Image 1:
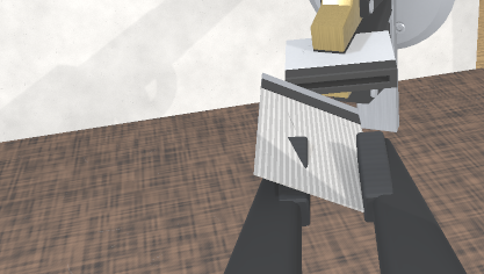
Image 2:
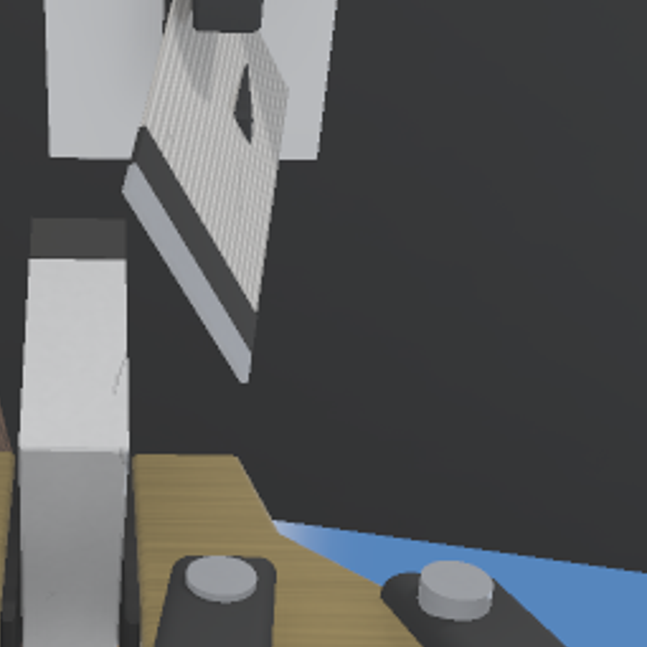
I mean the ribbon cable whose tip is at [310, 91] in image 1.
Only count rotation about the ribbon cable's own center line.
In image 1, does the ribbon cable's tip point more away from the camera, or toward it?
away
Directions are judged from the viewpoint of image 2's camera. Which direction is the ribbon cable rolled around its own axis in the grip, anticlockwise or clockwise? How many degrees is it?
anticlockwise, 27°
